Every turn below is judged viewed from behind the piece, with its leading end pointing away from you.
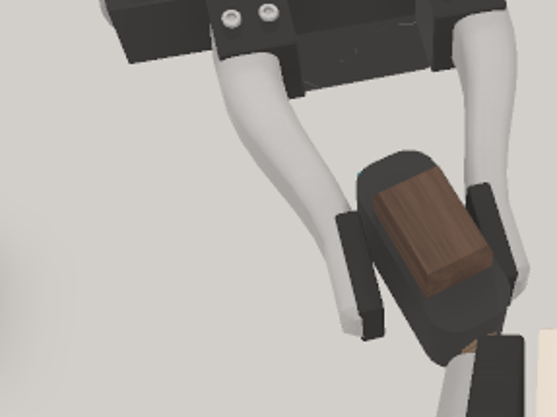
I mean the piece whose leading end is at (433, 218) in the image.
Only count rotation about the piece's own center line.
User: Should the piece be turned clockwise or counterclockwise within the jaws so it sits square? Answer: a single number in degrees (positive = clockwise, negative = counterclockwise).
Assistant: -14
